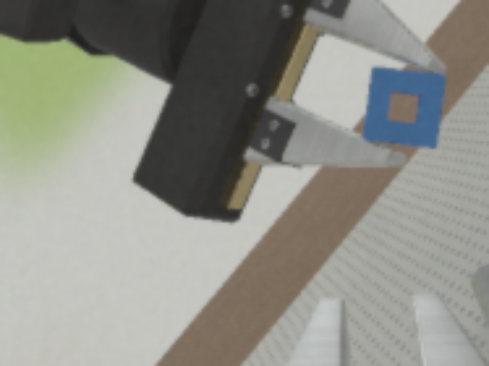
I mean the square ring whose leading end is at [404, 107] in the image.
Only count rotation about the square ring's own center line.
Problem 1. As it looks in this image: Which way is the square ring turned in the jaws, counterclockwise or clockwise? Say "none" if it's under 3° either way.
counterclockwise
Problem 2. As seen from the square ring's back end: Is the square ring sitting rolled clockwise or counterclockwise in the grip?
clockwise
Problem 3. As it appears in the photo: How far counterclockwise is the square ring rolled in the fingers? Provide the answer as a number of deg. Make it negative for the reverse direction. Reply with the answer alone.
16
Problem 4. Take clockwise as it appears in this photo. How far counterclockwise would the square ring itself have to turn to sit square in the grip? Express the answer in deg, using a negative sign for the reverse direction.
-16
